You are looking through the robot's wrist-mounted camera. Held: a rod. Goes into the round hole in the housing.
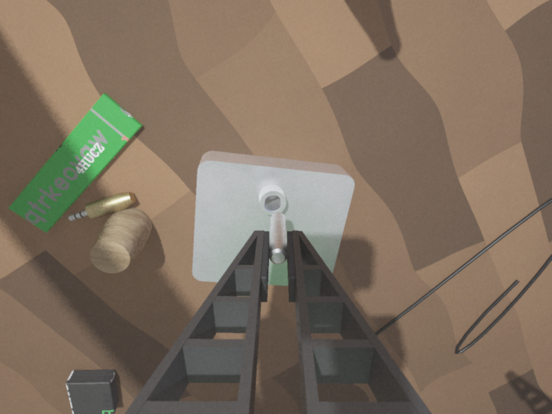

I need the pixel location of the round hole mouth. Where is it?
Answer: (273, 203)

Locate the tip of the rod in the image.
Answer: (278, 217)

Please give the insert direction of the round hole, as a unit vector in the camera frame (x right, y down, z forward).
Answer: [-0.10, -0.41, 0.91]

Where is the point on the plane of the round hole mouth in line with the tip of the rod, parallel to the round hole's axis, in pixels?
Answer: (274, 201)

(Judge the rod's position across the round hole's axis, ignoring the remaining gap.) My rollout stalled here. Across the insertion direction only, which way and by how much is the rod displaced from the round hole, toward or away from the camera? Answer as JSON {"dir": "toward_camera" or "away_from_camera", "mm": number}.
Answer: {"dir": "toward_camera", "mm": 1.0}

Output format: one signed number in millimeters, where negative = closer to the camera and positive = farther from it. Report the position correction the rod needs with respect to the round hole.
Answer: 1.0
